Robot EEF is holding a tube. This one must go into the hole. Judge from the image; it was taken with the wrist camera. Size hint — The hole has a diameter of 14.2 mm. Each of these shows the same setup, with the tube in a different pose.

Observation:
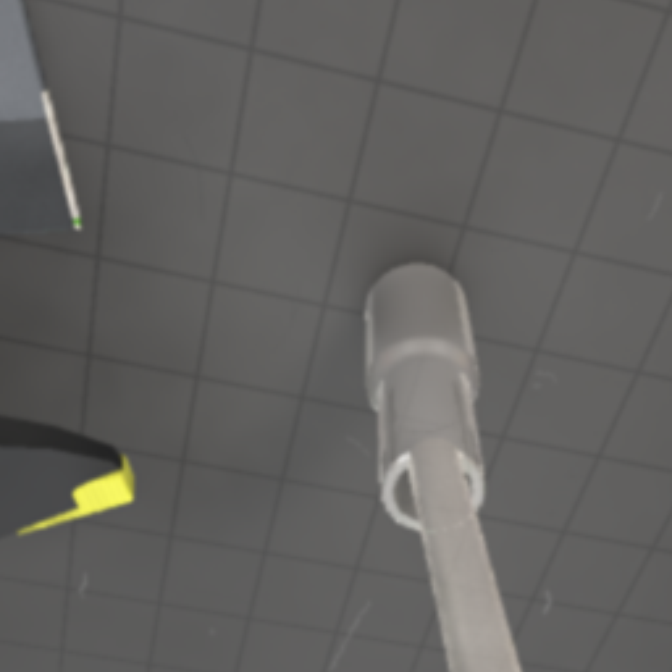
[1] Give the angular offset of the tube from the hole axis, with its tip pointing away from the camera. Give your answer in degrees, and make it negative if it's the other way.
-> +2.5

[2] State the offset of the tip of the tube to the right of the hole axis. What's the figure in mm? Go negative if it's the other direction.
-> +1

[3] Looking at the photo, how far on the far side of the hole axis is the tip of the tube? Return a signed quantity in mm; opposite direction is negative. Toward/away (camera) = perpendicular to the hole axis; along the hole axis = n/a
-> -7

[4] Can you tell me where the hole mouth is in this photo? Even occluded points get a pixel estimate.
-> (433, 492)

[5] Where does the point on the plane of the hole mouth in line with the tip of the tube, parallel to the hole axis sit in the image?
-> (433, 458)

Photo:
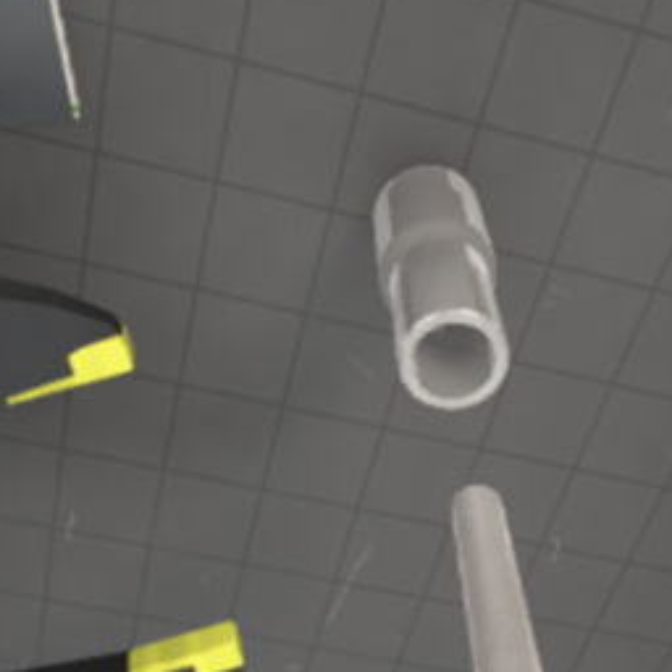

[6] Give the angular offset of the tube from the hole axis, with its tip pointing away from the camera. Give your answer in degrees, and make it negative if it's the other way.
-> +6.2

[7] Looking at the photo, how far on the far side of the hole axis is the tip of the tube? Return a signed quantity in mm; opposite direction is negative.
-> +27

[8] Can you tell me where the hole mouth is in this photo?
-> (453, 361)

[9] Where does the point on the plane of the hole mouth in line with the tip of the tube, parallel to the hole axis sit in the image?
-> (473, 492)

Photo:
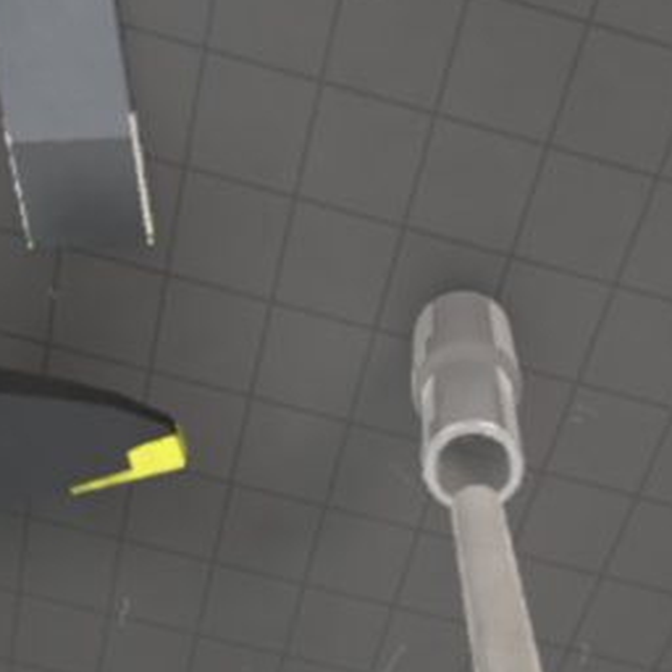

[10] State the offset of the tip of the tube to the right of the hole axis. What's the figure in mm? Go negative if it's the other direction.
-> 0

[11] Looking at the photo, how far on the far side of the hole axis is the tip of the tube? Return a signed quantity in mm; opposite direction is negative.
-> +3

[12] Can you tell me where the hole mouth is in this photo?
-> (472, 468)

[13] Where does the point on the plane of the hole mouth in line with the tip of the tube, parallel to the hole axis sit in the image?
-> (474, 485)

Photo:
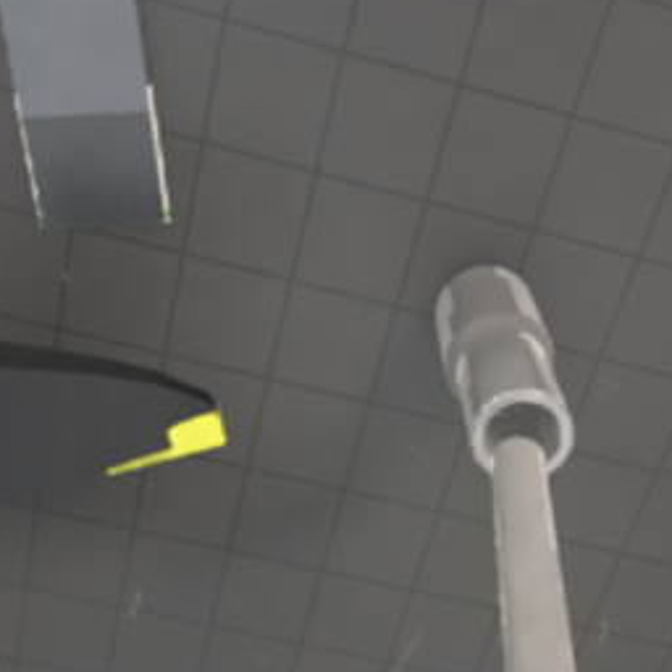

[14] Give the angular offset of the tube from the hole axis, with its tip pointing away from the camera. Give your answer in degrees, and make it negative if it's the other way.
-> -4.6

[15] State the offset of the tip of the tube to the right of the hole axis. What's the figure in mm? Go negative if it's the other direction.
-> -2

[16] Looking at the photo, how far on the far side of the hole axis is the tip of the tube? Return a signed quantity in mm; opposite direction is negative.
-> -1

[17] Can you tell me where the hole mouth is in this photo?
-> (522, 438)

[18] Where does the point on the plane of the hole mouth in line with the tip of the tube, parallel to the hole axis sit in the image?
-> (510, 437)

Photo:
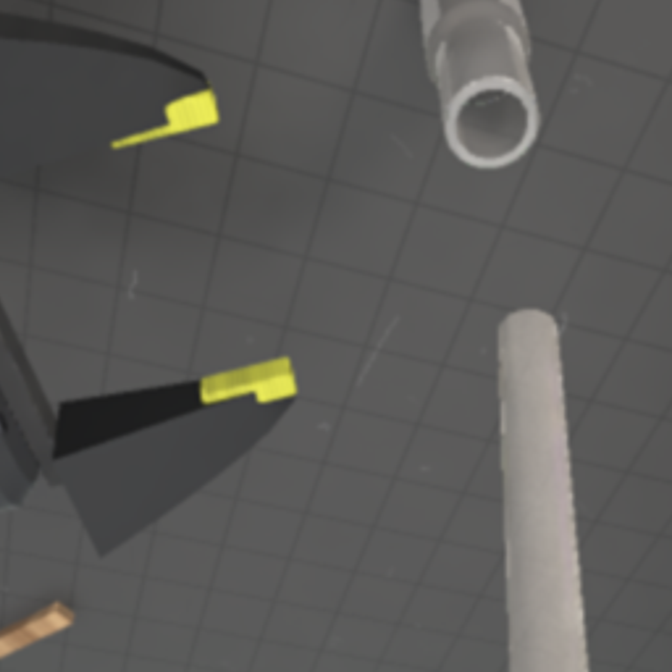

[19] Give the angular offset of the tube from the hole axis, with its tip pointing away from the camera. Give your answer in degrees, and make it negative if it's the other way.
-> -5.8

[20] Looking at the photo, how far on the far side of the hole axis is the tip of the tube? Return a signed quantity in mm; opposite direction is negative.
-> +5

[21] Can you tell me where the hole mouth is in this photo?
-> (491, 124)

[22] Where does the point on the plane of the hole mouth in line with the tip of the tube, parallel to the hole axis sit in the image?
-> (492, 147)

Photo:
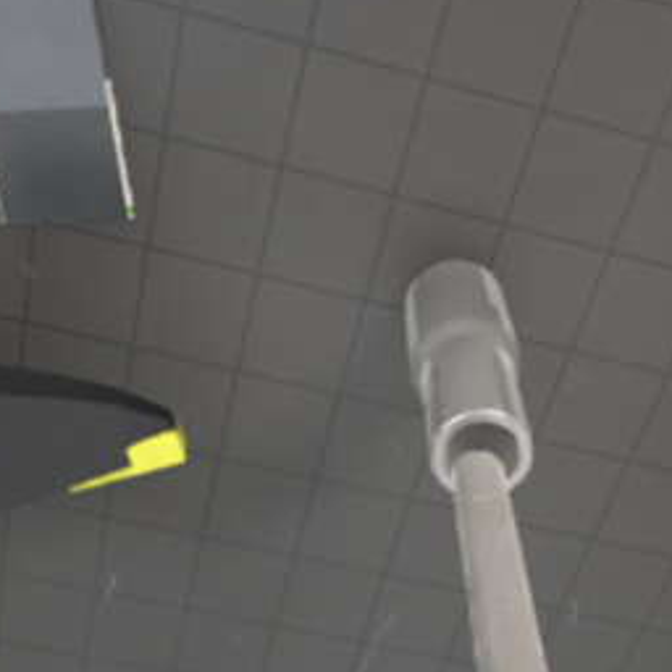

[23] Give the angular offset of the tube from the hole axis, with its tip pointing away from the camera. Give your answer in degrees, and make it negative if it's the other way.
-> 0.0

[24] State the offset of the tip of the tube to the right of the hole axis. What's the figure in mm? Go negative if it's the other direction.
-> -1

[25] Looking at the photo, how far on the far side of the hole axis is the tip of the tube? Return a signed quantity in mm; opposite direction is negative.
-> -1

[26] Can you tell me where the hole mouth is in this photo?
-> (481, 456)

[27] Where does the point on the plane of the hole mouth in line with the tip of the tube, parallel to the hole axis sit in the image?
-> (473, 452)

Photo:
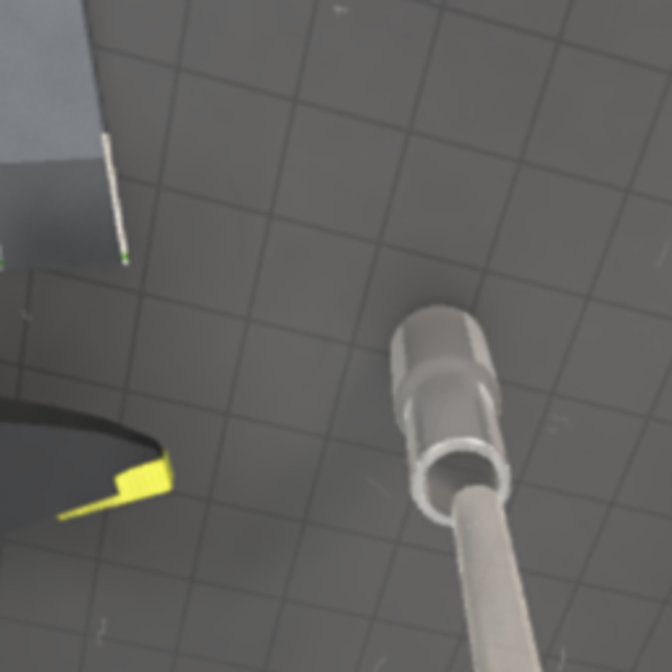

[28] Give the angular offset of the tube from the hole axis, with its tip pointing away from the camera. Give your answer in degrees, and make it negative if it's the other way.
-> 0.0

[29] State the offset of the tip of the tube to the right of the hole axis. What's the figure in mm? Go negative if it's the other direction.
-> +2

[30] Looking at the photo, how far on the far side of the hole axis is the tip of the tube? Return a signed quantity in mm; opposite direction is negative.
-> 0

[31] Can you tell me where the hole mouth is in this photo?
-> (461, 484)

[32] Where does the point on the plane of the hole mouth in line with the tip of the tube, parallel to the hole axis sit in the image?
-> (472, 484)

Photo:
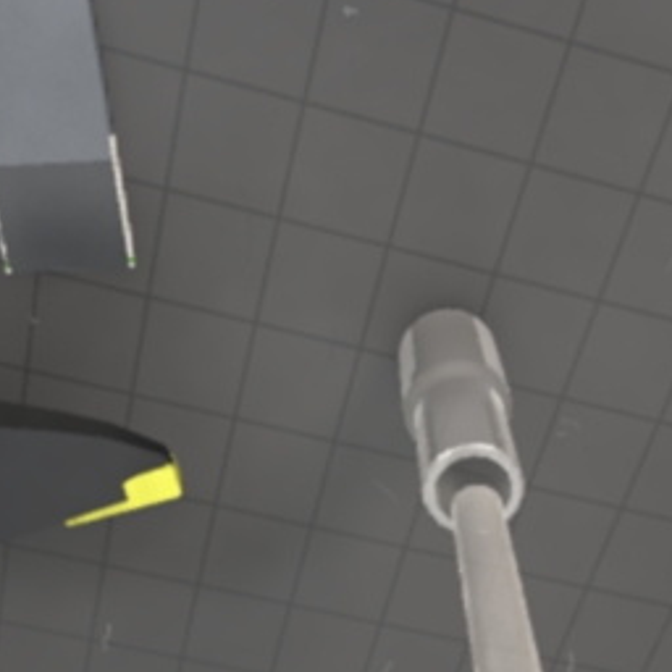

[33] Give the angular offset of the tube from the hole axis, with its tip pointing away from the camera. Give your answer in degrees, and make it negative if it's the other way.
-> 0.0

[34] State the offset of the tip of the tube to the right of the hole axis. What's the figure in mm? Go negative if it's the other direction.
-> 0

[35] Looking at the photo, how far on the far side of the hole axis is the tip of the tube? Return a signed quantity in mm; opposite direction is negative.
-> 0

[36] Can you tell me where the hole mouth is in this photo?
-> (473, 490)

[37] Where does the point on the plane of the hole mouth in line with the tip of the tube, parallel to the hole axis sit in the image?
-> (473, 490)
